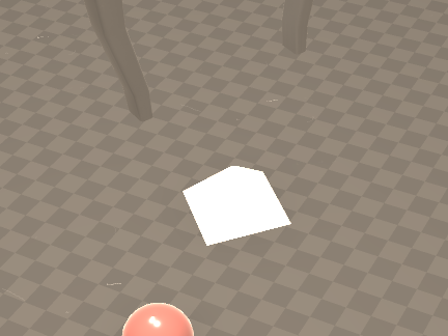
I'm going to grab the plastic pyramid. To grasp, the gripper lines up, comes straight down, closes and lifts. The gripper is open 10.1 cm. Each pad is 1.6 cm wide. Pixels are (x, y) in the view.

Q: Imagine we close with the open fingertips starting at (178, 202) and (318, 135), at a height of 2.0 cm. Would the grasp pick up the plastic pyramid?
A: No
